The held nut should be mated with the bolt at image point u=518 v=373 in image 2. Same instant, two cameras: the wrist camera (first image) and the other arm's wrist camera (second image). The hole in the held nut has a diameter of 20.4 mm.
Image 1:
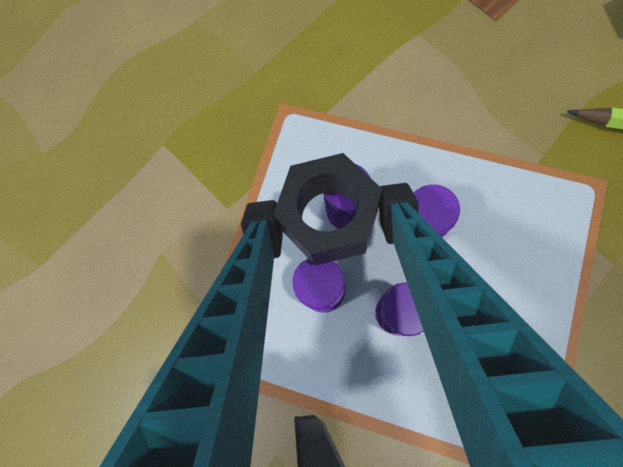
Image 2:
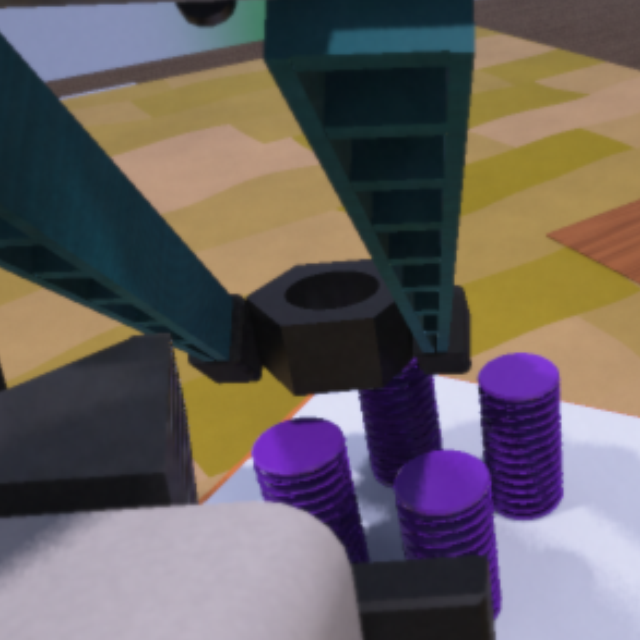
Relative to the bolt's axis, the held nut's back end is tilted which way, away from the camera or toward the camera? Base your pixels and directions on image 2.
Away
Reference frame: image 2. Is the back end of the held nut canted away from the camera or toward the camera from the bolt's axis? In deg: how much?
Away, 4°
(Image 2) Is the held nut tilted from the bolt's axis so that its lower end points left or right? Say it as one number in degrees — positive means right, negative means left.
-1
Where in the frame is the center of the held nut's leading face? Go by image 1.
[329, 218]
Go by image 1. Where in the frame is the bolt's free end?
[434, 208]
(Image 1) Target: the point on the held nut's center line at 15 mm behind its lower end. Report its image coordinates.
[327, 203]
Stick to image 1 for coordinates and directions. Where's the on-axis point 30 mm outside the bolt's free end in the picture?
[453, 181]
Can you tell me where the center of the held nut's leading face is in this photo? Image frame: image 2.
[343, 357]
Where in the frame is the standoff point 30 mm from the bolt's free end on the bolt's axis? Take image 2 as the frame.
[511, 258]
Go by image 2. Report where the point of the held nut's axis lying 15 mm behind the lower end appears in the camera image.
[333, 297]
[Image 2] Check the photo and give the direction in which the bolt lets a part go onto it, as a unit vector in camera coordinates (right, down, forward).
[0.03, 0.83, 0.56]
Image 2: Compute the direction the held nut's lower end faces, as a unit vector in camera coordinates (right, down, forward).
[0.03, 0.87, 0.50]
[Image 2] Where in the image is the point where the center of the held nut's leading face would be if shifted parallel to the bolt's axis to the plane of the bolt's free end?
[348, 382]
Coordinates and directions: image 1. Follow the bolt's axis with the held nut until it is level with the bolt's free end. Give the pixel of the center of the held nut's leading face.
[330, 223]
